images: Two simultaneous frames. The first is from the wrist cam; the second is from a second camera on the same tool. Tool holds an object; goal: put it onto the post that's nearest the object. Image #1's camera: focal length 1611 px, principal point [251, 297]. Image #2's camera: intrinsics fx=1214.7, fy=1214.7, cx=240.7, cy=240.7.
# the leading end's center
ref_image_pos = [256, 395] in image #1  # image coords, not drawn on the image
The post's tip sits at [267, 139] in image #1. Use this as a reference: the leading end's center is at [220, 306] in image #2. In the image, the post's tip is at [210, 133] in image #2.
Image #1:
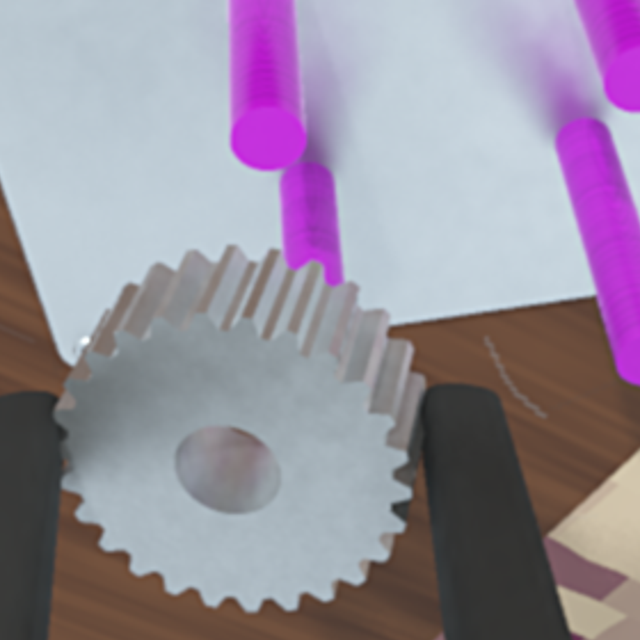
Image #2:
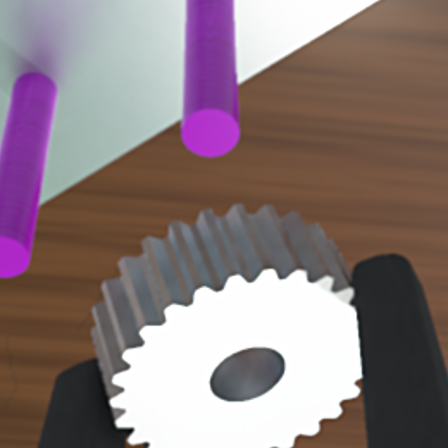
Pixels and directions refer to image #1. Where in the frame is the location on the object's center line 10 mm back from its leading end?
[231, 460]
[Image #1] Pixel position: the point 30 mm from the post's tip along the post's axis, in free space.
[275, 316]
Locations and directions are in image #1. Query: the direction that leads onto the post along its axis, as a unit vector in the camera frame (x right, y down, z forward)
[-0.02, -0.64, 0.77]
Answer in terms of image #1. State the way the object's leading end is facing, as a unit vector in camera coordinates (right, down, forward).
[0.21, -0.51, 0.83]
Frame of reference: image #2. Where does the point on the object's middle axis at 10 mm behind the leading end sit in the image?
[244, 365]
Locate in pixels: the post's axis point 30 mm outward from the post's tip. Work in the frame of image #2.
[210, 269]
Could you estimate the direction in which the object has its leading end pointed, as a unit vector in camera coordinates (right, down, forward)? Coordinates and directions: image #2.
[-0.29, -0.64, 0.71]
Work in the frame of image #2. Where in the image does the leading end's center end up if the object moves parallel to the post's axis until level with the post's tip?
[218, 120]
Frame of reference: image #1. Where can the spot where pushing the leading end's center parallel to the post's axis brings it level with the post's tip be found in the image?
[249, 151]
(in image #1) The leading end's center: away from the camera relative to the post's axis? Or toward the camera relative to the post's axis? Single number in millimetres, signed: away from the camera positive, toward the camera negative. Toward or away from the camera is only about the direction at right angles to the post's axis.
1.5
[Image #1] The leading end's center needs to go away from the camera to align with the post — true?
No
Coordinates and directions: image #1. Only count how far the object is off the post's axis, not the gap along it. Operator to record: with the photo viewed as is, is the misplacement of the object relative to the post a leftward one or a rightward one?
Leftward
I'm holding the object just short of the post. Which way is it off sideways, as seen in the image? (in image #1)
Left.
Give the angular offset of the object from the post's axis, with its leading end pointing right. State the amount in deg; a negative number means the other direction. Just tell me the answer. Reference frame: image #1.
13
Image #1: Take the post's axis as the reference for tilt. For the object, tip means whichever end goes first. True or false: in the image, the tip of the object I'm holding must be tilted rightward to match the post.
False
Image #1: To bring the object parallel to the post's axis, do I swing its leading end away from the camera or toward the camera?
Toward
